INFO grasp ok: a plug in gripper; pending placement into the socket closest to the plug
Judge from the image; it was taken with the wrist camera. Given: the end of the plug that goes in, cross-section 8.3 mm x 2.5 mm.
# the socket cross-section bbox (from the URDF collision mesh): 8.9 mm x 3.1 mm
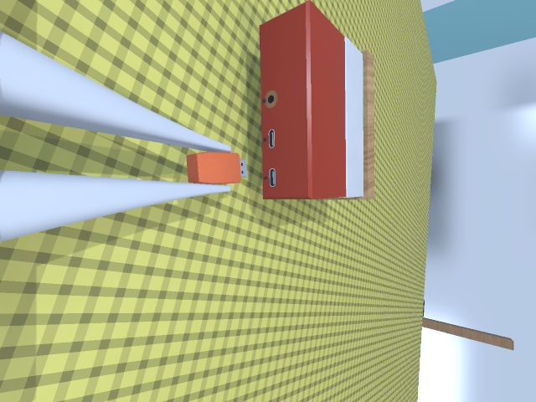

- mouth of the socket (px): (272, 177)
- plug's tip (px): (245, 168)
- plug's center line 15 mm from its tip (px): (220, 168)
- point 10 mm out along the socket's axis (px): (260, 177)
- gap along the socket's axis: 20.1 mm
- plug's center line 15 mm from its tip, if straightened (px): (220, 166)
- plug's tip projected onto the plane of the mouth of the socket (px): (271, 170)
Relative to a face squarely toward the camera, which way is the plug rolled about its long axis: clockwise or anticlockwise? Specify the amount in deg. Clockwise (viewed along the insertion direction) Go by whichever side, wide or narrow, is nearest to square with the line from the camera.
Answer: 4 degrees anticlockwise
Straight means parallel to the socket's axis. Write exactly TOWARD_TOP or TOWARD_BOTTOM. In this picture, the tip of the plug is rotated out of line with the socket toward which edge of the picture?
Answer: TOWARD_TOP
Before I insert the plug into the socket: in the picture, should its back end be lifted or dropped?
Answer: Lifted
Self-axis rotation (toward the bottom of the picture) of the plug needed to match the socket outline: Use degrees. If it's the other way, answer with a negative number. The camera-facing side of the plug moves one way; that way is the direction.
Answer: 1
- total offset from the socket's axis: 3.8 mm
